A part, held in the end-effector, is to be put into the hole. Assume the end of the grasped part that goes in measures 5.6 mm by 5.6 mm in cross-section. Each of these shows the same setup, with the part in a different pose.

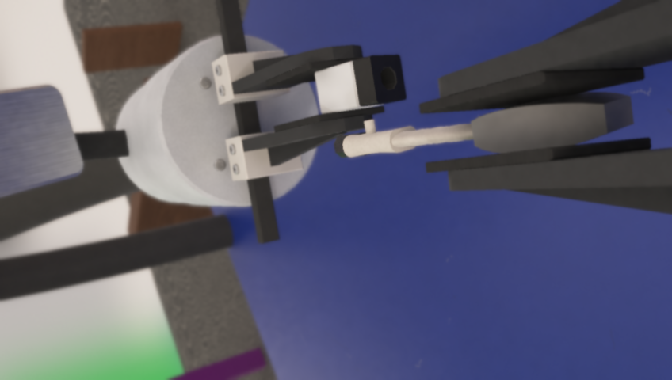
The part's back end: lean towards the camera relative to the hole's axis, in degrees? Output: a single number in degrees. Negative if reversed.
3

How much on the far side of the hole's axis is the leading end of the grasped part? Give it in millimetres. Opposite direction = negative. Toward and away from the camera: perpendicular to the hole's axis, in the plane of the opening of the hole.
-25.7
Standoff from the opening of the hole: 1.7 mm

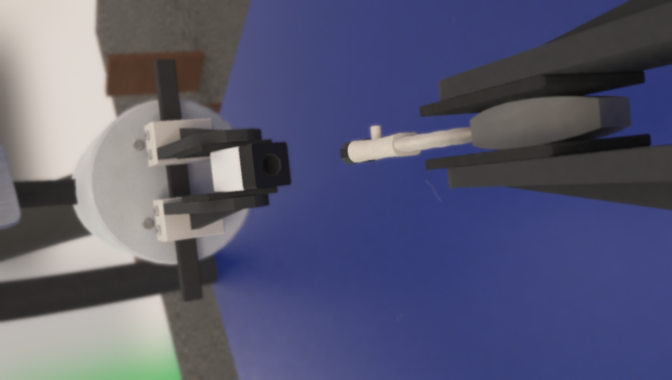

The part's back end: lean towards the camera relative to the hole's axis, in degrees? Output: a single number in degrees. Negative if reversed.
4

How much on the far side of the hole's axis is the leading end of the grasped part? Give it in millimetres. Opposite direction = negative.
0.0
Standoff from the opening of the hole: 33.2 mm

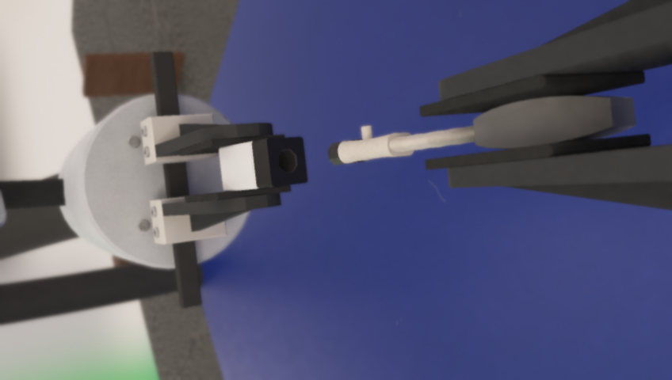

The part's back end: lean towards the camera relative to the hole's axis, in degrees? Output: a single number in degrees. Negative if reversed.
0

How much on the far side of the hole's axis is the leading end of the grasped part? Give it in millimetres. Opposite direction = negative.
0.0
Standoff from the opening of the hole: 19.1 mm

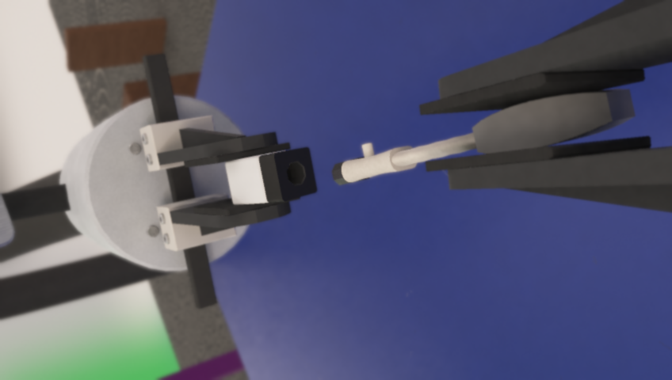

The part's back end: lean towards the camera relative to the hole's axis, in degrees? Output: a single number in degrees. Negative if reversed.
1

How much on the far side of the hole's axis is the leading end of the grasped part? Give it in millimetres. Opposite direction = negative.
-0.5
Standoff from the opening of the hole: 17.3 mm

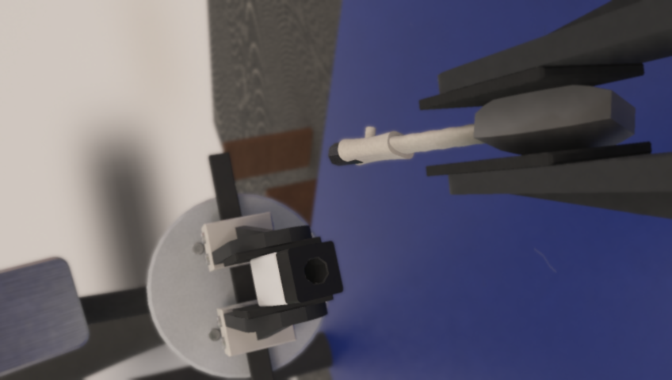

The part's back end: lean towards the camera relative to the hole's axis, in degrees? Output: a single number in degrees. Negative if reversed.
-11

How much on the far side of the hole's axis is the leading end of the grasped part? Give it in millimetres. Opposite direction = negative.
15.2
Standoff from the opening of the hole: 2.3 mm
